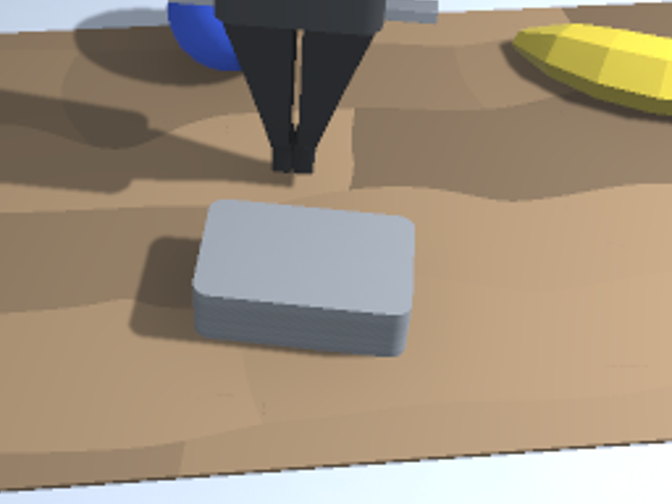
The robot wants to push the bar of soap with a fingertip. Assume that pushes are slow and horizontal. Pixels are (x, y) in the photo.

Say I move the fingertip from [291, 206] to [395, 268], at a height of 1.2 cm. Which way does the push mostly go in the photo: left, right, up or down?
right

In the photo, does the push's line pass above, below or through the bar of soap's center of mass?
Above it

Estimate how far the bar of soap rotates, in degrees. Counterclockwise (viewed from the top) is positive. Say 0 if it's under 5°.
-23
